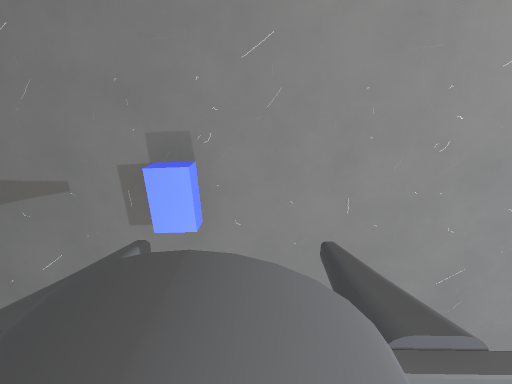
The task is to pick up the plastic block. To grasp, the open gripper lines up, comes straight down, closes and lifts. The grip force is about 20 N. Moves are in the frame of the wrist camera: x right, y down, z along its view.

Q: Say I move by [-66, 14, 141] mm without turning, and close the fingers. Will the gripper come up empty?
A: Yes

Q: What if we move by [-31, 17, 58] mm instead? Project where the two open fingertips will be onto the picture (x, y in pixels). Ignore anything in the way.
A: [140, 253] and [249, 254]

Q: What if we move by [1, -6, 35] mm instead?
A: [178, 223] and [305, 224]

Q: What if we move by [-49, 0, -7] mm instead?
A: [18, 252] and [198, 254]

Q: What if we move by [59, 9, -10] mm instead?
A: [293, 278] and [483, 279]
